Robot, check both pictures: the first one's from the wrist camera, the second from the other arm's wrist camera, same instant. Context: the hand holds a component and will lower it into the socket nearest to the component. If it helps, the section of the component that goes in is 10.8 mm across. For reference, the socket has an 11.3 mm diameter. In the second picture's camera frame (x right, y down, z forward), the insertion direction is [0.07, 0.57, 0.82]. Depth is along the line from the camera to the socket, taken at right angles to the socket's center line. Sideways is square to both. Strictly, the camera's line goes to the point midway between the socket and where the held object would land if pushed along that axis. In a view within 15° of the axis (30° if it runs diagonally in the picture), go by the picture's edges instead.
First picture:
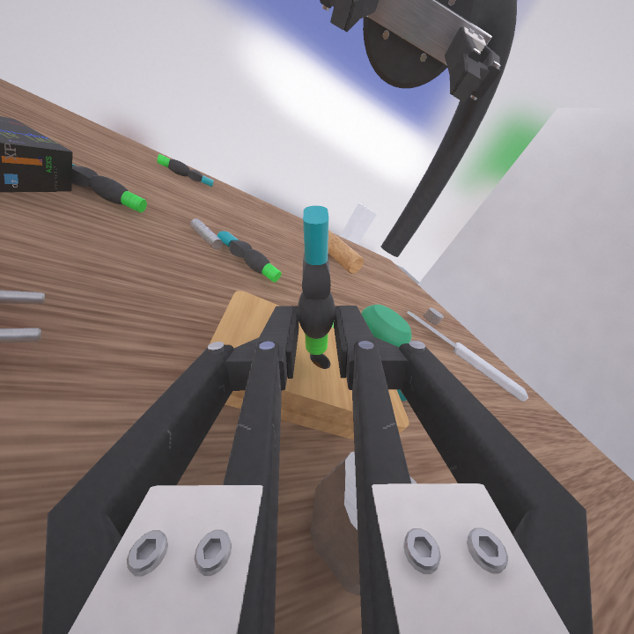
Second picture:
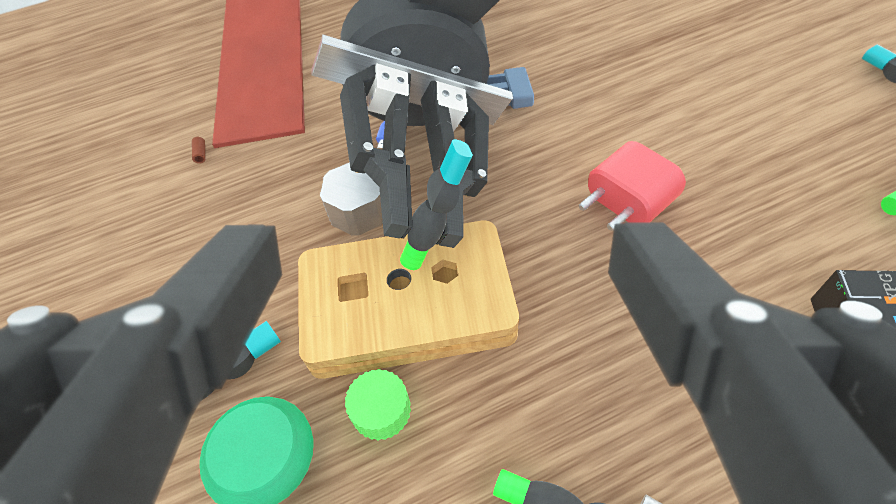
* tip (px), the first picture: (316, 346)
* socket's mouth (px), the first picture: (320, 359)
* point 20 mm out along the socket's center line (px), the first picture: (339, 331)
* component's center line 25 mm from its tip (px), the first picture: (316, 309)
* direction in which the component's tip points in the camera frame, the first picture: [0.00, 0.70, 0.71]
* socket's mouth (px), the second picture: (398, 279)
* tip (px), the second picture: (410, 262)
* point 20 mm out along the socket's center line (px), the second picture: (393, 256)
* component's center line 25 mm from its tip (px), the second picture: (428, 222)
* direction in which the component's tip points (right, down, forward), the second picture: [-0.37, 0.74, 0.56]
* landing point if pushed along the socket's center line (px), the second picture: (412, 272)
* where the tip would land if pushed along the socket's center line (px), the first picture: (308, 358)

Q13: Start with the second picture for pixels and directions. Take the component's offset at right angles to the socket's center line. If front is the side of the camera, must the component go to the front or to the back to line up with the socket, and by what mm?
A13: To the front, 1.9 mm.

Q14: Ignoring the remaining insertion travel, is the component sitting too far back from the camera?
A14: Yes.

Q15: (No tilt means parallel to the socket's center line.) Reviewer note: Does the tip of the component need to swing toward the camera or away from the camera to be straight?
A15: The tip needs to swing 11.8° away from the camera.

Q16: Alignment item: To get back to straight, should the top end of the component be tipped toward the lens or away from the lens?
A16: The top end should be tipped 11.8° toward the lens.

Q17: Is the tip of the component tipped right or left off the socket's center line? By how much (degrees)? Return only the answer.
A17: 28.8° left

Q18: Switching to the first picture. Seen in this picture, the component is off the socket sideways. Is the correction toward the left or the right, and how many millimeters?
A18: Toward the right, 5.3 mm

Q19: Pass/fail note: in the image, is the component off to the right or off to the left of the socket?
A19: Off to the left
